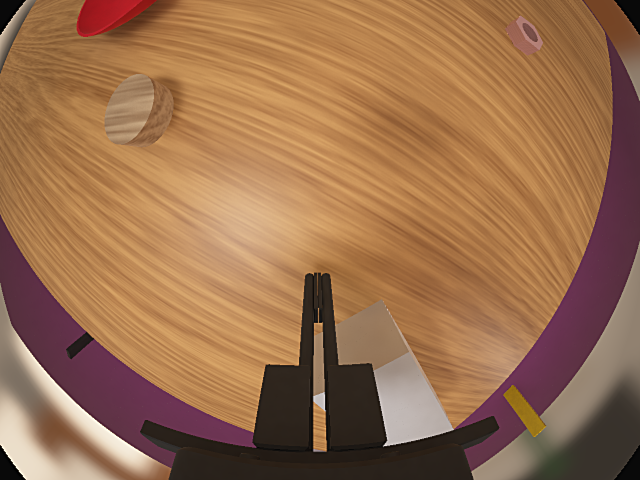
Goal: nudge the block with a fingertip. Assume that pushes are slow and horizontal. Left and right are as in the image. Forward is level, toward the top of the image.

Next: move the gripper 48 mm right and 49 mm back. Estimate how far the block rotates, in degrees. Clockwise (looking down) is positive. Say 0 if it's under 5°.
9

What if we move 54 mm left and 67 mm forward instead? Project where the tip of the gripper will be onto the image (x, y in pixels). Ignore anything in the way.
(221, 165)
